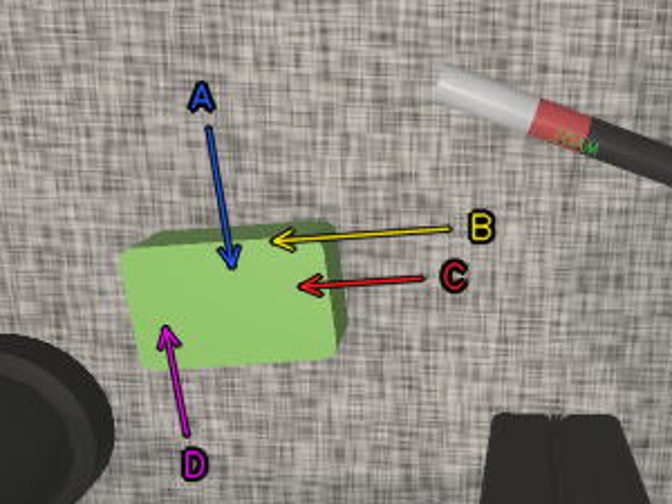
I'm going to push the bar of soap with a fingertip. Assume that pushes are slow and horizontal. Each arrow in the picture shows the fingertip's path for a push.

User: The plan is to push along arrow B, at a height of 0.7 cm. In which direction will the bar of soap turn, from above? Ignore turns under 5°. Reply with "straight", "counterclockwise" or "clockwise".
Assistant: counterclockwise
